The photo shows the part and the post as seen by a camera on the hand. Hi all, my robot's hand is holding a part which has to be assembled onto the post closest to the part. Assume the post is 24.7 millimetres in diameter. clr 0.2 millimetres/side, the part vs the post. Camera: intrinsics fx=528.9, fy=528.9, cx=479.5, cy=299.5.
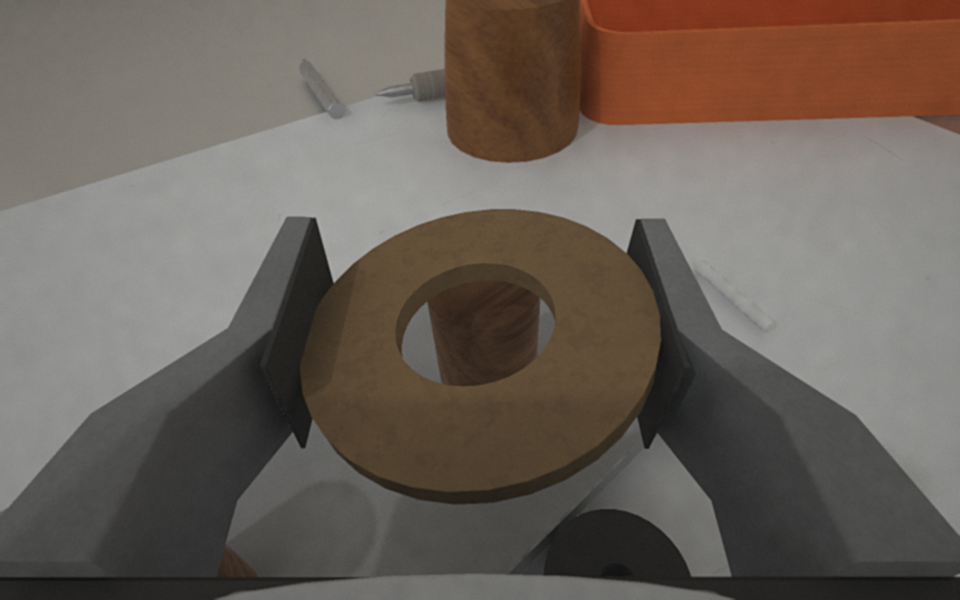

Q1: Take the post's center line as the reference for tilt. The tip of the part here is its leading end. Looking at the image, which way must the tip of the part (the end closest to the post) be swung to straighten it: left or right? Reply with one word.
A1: left

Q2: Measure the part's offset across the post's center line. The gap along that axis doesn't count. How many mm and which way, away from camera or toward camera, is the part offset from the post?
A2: 25.6 mm toward the camera.

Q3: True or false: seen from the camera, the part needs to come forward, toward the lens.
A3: False

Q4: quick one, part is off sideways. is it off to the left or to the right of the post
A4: to the left

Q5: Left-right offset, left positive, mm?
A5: 1.5 mm

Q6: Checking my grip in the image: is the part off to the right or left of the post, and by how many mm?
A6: Left, 1.5 mm
